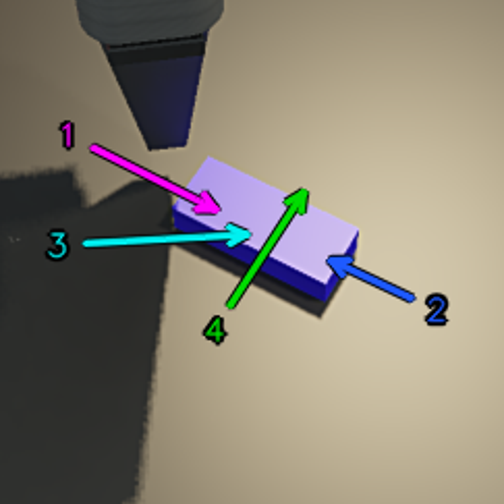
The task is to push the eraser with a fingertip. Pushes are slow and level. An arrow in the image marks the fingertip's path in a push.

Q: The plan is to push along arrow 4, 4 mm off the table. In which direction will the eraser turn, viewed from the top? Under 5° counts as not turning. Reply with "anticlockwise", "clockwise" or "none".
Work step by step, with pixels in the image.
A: The push goes from (230, 305) to (303, 192).
In the image, it goes mostly up.
The center of mass is at (265, 227).
The push's line passes right of the center of mass.
Pushing up, right of the center of mass, turns it counterclockwise.
Answer: anticlockwise
